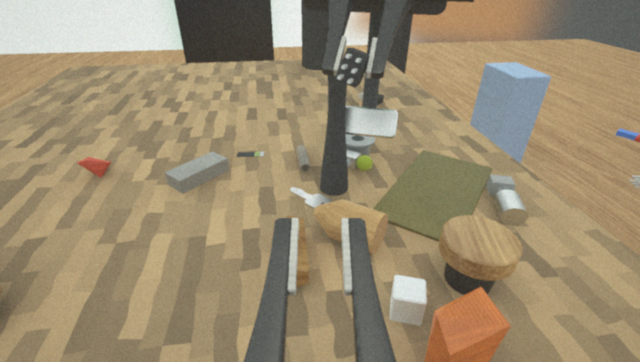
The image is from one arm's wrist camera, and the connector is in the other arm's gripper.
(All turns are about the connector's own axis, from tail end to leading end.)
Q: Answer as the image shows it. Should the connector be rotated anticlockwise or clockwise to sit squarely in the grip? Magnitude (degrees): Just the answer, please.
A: 18° anticlockwise
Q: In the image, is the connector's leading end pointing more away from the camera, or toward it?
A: toward
